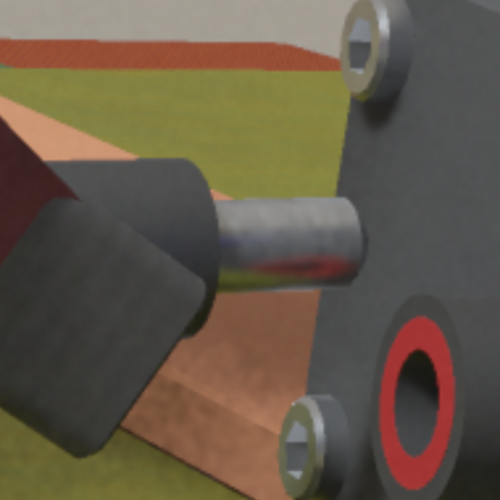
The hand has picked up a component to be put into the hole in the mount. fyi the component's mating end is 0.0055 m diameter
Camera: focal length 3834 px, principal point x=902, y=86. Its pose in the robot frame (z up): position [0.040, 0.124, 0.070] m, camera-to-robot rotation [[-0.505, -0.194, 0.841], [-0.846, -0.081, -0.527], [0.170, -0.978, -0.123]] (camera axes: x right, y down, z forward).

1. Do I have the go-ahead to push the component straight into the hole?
No. Tilt the component's rear end 5° up in the image and 3° away from the camera, pivoting on its tip. Move the component 9 mm down in the image and 8 mm towards the camera. Then push it straight in.
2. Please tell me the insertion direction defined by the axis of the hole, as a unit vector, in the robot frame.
[0.00, -1.00, 0.00]
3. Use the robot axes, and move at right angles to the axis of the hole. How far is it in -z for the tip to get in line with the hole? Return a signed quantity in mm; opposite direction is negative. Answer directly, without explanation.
7
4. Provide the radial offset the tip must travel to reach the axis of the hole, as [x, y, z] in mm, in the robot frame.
[-9.5, 0.0, -7.3]
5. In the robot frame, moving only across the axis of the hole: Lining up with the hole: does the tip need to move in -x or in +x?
-x
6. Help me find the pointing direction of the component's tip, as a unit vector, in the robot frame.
[0.06, -0.99, 0.08]
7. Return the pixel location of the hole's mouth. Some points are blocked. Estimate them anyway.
x=416, y=403
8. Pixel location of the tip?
x=353, y=242
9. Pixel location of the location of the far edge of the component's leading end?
x=339, y=242
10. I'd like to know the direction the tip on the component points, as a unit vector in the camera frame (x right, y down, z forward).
[0.82, -0.01, 0.57]
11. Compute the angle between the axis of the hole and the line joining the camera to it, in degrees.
65°
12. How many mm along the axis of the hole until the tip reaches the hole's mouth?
1 mm
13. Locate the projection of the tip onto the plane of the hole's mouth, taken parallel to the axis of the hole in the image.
x=372, y=243
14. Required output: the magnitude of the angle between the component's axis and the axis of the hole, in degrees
6°
